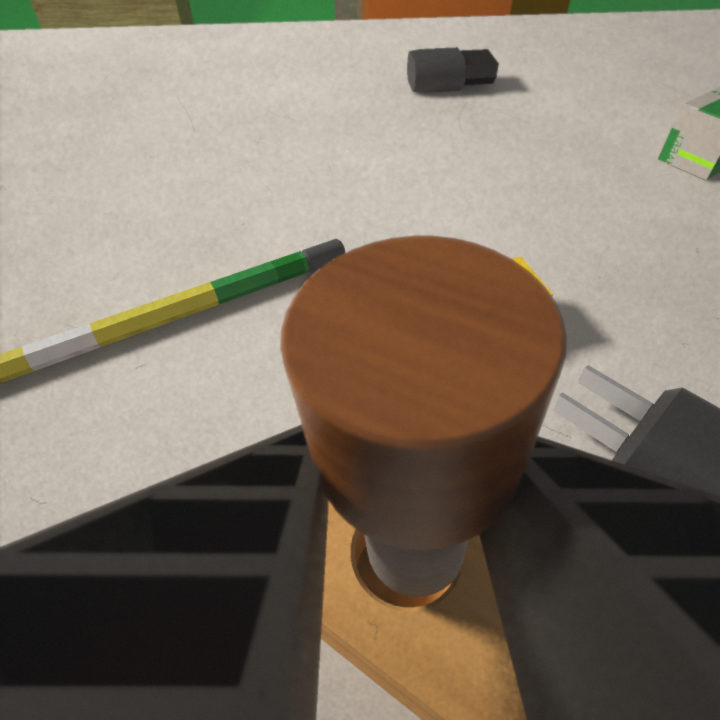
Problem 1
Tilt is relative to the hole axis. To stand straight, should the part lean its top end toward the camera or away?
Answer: away
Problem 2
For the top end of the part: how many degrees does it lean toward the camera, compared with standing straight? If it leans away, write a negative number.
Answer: +3°
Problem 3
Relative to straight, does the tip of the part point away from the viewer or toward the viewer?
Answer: away
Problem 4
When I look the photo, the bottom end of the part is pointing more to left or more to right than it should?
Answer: right
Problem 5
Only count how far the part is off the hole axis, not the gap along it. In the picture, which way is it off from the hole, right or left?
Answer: right
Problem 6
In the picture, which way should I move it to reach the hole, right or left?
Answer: left
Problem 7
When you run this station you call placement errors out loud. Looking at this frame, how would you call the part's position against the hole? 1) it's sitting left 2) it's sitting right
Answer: 2
